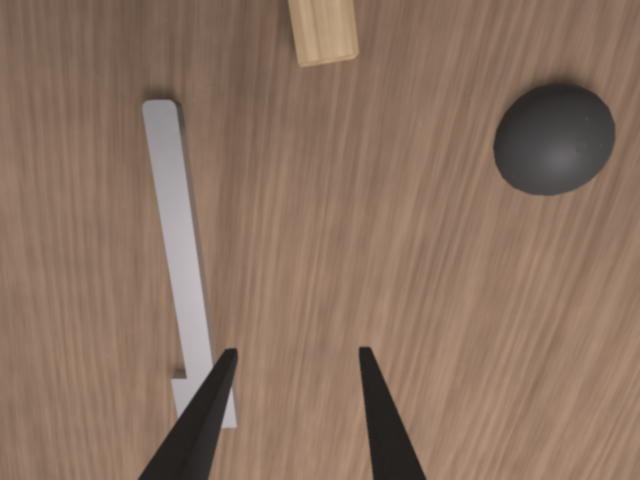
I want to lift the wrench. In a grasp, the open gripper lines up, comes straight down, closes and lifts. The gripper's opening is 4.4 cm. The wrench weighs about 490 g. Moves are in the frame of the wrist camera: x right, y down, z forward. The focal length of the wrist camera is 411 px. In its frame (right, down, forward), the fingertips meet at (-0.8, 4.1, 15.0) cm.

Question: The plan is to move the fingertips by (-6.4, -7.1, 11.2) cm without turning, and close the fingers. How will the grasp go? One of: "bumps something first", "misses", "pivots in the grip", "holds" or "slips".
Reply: bumps something first

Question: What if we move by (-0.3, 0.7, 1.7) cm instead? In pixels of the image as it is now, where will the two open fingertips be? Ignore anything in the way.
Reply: (238, 360) and (346, 359)

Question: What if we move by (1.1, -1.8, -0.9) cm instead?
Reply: (263, 308) and (392, 306)

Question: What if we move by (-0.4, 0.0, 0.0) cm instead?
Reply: (228, 354) and (348, 353)

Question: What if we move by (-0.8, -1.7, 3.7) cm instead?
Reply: (236, 293) and (333, 292)
